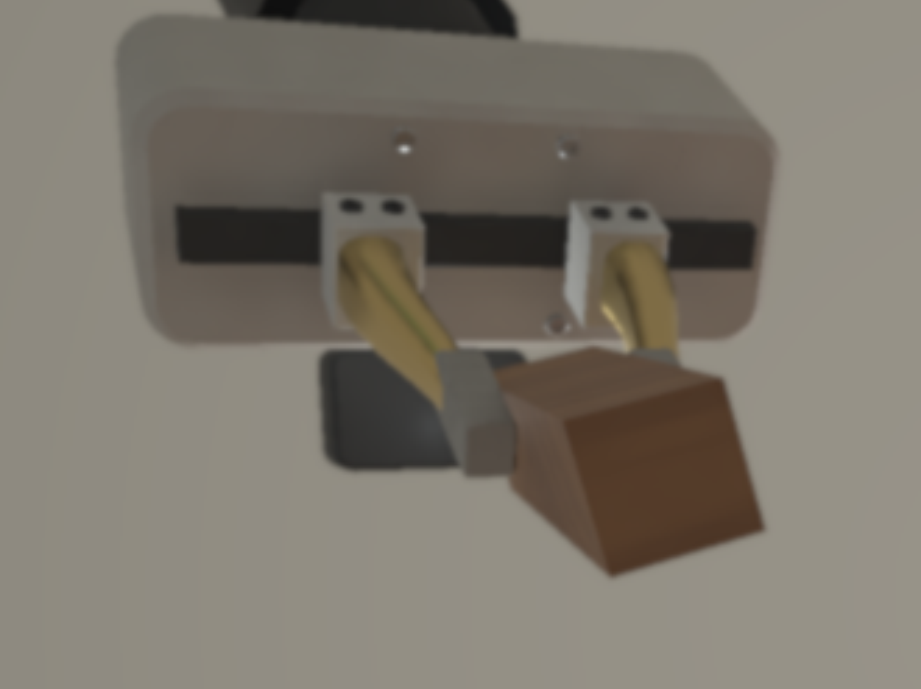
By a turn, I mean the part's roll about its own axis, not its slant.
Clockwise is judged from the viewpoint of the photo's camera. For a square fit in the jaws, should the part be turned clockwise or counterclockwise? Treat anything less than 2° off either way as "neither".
clockwise
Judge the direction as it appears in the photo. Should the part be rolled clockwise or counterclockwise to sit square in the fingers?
clockwise
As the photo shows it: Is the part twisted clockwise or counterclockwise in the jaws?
counterclockwise
